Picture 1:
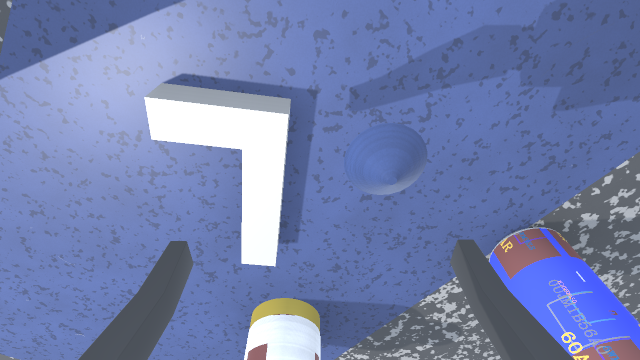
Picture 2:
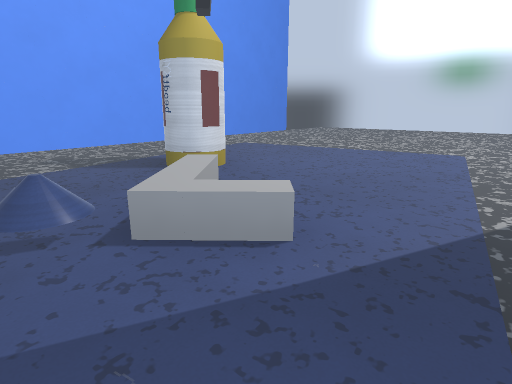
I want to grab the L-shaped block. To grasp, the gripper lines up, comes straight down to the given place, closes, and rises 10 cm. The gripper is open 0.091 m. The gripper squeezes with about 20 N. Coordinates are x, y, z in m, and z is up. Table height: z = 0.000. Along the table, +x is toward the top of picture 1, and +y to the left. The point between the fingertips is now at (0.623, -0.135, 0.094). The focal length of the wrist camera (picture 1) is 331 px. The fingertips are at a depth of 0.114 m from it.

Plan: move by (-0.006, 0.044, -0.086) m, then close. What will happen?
It's held firmly, and lifts cleanly.
